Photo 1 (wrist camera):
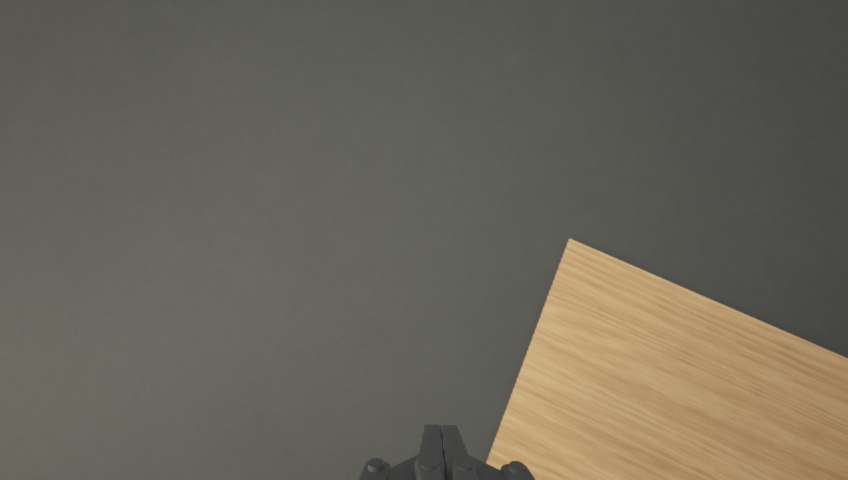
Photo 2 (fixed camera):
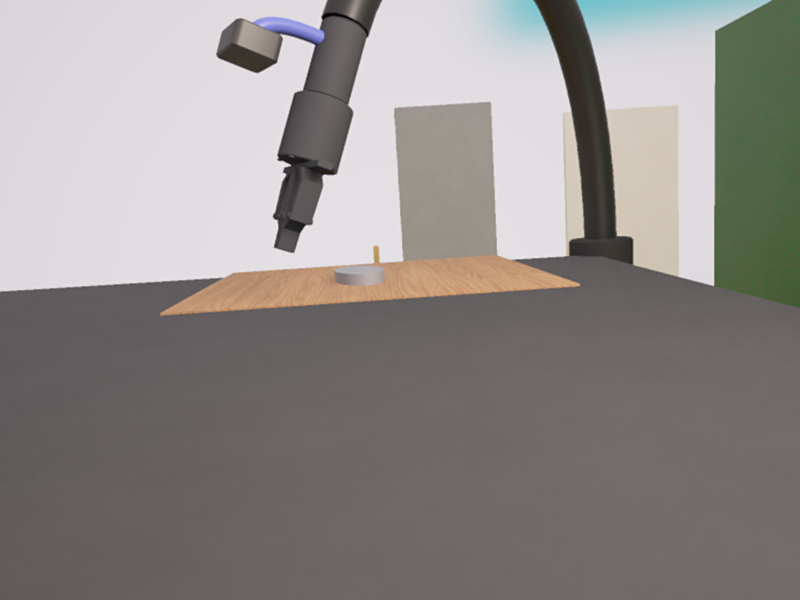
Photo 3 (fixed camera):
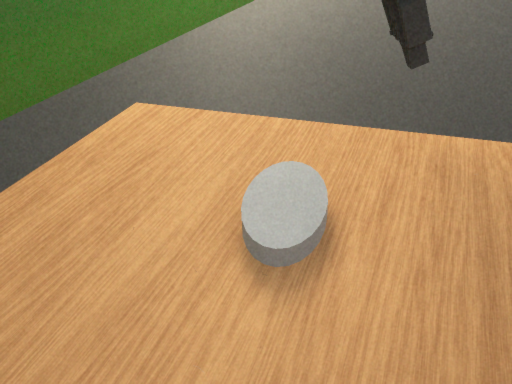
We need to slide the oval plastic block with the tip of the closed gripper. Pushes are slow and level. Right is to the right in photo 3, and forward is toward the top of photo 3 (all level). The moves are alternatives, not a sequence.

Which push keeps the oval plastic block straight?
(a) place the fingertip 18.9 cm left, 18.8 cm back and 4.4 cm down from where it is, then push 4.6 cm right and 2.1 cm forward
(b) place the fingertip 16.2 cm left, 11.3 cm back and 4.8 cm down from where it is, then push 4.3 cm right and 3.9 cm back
(a)

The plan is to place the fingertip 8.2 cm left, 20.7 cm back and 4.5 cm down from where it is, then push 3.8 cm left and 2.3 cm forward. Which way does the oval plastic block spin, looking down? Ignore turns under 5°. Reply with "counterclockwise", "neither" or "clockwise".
clockwise

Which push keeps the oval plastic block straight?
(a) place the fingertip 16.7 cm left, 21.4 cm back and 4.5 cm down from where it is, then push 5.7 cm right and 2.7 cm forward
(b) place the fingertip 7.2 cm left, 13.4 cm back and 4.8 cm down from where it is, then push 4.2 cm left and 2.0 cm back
(b)
